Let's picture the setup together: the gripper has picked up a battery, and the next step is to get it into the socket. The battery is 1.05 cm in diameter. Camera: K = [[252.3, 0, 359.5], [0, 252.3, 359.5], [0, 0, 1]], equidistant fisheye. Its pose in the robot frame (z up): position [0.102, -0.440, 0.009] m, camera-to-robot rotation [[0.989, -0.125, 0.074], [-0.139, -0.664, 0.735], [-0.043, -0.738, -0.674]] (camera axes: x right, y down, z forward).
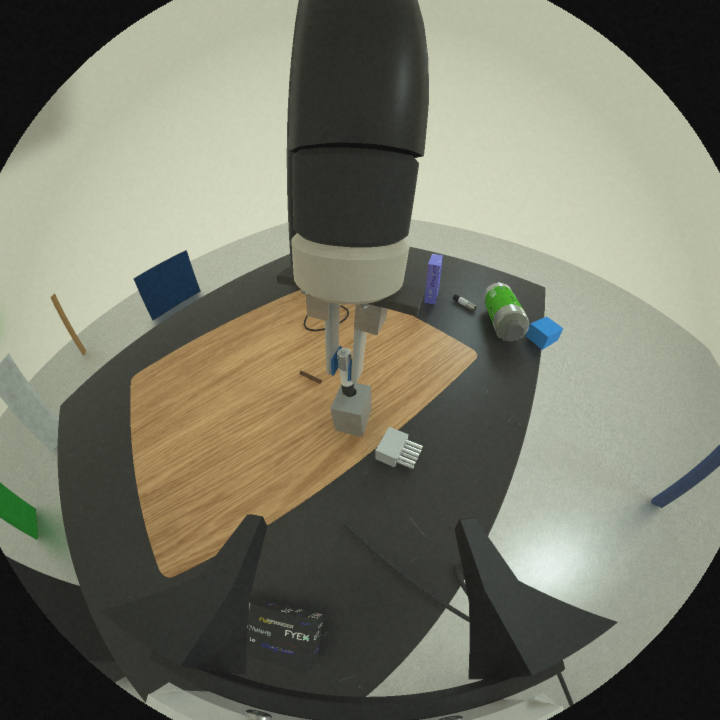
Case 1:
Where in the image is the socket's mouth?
[350, 391]

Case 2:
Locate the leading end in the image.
[348, 391]

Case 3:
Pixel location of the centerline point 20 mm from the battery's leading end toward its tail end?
[346, 374]

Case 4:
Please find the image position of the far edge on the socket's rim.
[349, 387]

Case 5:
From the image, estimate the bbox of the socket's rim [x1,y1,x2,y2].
[343, 387, 356, 396]

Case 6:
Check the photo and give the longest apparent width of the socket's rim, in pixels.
13 px

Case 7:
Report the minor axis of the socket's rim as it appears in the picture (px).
10 px

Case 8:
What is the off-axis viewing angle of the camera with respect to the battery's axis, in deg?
41.0 degrees

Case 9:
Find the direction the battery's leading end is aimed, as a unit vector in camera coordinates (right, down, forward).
[0.04, 0.74, 0.67]

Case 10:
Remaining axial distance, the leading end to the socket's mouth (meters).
0.0002 m

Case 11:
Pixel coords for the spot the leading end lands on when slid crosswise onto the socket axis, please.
[350, 391]

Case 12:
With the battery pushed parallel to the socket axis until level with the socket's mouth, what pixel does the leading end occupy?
[348, 391]

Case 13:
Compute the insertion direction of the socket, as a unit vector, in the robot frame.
[0.00, 0.00, -1.00]

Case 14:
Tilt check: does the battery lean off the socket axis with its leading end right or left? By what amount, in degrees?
left, 0.3 degrees

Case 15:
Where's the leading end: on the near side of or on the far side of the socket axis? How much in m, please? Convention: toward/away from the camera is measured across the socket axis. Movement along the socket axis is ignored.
far side, 0.0010 m

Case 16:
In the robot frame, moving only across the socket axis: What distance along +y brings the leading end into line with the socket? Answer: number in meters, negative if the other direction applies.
-0.0010

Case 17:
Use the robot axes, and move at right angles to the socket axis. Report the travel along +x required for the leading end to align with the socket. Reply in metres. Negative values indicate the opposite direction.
+0.0016

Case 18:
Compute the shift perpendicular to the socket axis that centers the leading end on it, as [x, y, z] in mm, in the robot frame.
[1.6, -1.0, 0.0]
